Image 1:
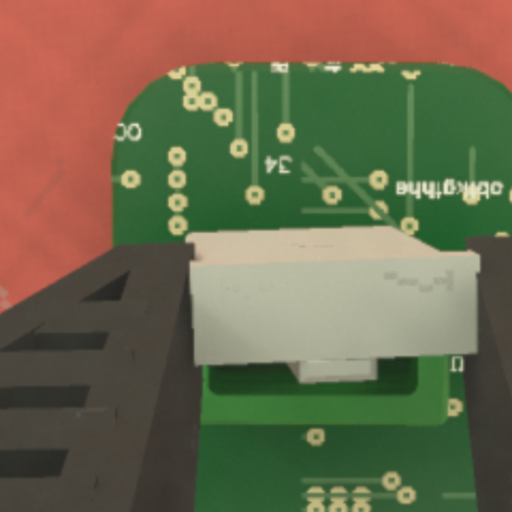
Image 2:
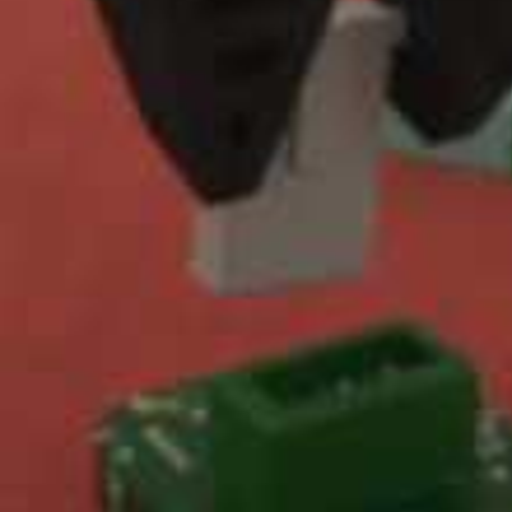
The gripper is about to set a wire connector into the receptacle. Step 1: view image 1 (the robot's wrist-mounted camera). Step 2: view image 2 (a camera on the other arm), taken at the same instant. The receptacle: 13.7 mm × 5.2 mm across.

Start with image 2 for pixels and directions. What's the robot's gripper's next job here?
Tilt the wire connector's back end 5 degrees left and 5 degrees towards the camera, pivoting on its tip. Move the wire connector 4.7 mm right and 4.9 mm towards the camera. Then guide it straight in.
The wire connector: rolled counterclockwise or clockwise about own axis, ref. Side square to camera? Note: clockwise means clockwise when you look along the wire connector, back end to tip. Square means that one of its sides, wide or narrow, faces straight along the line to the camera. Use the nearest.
Counterclockwise
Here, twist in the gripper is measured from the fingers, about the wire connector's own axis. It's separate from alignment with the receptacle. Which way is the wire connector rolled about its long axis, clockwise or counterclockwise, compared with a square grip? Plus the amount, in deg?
0 degrees
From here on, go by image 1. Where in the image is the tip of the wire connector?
[291, 265]
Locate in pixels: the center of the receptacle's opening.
[312, 356]
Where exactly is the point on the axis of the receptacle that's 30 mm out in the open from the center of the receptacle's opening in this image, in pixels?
[317, 476]
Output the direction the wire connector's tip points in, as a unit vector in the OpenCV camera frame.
[-0.12, -0.13, 0.98]
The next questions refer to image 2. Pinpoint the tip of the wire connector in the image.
[279, 275]
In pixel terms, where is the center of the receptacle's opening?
[344, 367]
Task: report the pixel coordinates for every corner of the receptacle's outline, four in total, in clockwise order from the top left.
[243, 376], [401, 329], [443, 359], [282, 409]
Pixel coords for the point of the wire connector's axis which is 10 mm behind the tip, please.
[291, 147]
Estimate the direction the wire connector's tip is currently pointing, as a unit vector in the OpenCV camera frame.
[-0.07, 0.97, 0.24]
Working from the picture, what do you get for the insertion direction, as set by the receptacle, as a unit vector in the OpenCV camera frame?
[0.03, 0.95, 0.32]
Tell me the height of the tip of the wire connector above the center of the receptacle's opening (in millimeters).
4.8
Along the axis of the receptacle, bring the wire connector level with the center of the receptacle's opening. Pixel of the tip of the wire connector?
[279, 333]
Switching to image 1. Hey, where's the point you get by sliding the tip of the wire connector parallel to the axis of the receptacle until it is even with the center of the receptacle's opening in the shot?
[292, 255]
